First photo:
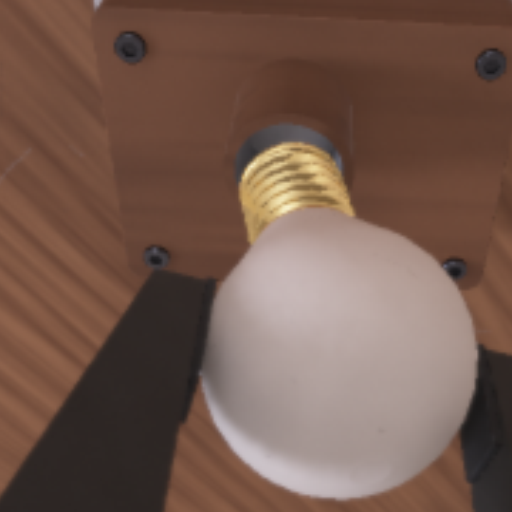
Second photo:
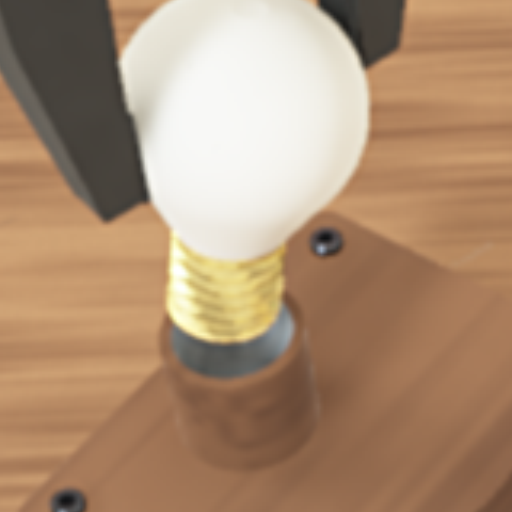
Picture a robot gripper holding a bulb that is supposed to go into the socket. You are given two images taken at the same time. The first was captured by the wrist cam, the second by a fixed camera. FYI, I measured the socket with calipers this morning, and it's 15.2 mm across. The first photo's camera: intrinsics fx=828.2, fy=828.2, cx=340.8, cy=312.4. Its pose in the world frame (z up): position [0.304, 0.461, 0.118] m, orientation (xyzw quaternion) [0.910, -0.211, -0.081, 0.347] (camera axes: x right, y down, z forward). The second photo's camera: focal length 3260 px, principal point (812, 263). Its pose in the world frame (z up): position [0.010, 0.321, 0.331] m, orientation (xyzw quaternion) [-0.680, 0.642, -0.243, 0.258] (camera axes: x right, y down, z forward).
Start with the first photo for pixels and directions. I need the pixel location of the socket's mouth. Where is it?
(288, 172)
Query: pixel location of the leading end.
(289, 182)
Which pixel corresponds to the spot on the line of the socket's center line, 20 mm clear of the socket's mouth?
(280, 261)
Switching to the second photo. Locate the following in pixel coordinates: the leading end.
(223, 307)
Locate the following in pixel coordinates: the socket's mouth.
(231, 332)
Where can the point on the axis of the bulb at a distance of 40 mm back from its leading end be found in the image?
(246, 53)
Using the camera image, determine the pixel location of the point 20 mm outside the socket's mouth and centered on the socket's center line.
(209, 225)
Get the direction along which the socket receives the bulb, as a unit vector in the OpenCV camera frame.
[0.00, 0.66, 0.75]
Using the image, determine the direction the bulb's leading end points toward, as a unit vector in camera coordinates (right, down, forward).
[-0.18, 0.75, 0.64]
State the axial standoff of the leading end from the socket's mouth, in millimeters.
4 mm
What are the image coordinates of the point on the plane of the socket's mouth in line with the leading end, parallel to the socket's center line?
(227, 327)
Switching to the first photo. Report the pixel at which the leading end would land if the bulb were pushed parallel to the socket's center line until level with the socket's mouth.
(291, 167)
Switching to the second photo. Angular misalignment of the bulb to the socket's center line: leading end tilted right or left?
Left
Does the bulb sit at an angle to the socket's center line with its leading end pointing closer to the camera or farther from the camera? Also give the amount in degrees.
Closer, 5 deg
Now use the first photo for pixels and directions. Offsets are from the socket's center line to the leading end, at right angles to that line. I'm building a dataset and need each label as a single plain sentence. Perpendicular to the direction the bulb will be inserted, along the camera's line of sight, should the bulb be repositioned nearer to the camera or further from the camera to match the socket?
It should be repositioned further from the camera.
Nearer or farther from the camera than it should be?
nearer
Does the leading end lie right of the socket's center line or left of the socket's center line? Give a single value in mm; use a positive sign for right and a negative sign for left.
0
